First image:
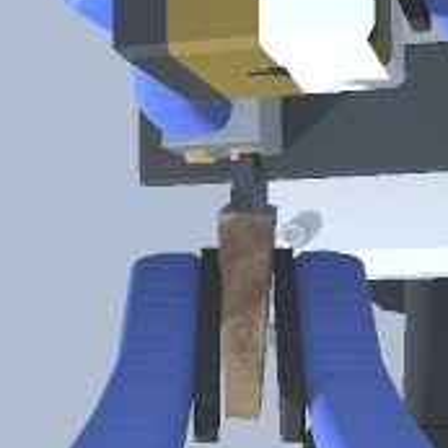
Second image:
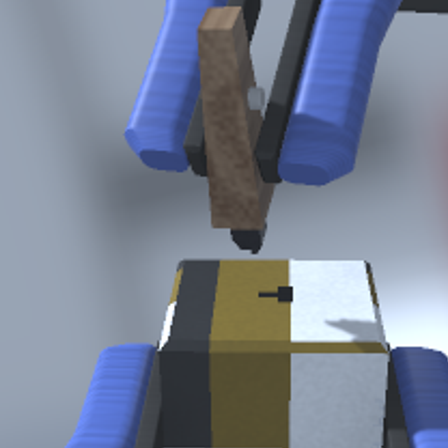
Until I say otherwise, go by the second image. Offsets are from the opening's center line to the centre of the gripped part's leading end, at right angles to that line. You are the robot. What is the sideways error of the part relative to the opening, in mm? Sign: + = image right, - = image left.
-3.0 mm
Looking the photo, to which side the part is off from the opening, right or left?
Left
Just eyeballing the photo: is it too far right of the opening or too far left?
It's too far left.
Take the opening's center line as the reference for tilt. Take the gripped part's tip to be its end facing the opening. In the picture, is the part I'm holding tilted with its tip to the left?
No
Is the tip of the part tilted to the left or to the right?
The tip is tilted to the right.
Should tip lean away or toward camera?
toward
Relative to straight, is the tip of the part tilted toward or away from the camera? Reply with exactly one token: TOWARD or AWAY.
AWAY
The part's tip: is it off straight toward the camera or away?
Away, by 13°.
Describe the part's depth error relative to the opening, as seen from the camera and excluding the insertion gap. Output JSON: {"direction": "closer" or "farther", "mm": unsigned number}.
{"direction": "closer", "mm": 3.4}
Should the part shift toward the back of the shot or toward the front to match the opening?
Toward the back
